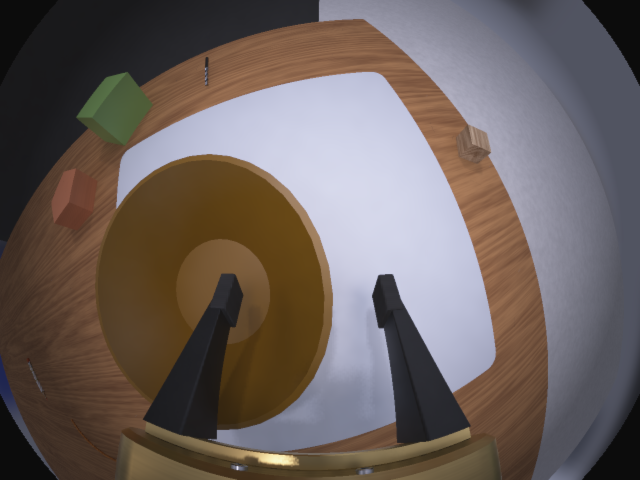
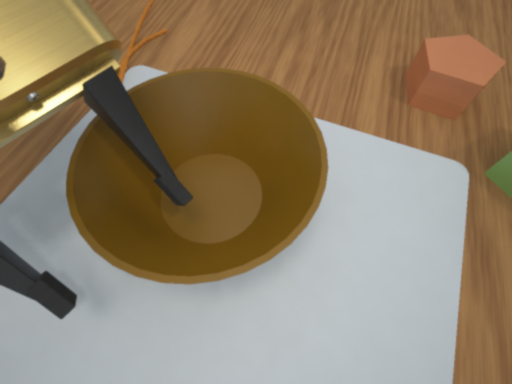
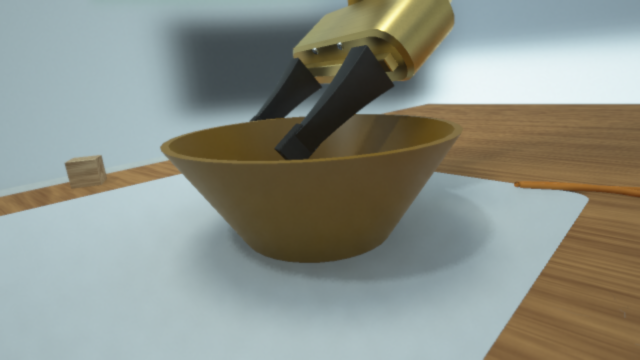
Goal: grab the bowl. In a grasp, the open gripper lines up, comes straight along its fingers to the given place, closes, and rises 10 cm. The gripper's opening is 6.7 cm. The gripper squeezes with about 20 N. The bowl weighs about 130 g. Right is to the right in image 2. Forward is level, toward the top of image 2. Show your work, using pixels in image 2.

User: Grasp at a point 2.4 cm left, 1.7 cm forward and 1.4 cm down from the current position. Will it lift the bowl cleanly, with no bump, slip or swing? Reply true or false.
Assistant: Open fingertips: [56, 271] and [150, 191]
Their height above the table: 2.1 cm
Way in: a finger hits the bowl at [96, 117].
Answer: false
